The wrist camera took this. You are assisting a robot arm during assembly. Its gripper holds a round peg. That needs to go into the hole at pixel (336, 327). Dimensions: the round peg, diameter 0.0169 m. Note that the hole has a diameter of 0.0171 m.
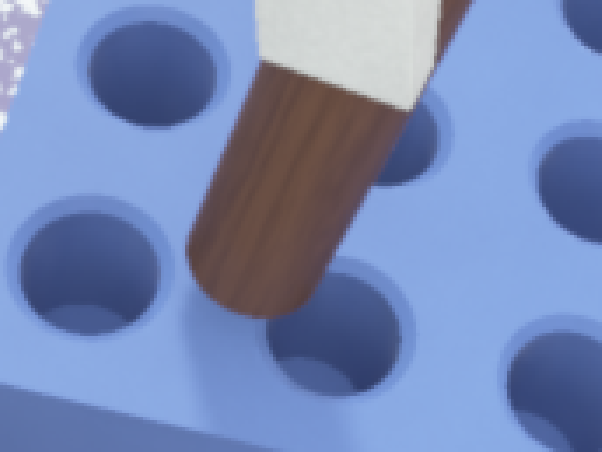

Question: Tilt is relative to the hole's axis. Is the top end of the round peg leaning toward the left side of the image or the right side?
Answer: Right side
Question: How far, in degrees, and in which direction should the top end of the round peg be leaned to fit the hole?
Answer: 5° to the left
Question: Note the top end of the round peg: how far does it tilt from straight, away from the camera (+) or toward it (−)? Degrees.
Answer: 6°
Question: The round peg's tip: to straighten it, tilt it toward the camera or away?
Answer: Away, by 6°.
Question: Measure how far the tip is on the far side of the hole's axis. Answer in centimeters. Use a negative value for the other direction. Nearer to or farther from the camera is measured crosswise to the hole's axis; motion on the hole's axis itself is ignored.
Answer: 0.21
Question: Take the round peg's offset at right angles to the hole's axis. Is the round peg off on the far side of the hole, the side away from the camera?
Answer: Yes
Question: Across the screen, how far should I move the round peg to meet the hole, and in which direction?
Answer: 12.2 mm to the right
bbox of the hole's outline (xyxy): [268, 266, 404, 391]
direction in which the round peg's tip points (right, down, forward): [-0.32, 0.57, 0.75]
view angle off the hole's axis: 28°
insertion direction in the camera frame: [-0.21, 0.53, 0.82]
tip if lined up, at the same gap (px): (346, 303)
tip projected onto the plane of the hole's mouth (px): (247, 282)
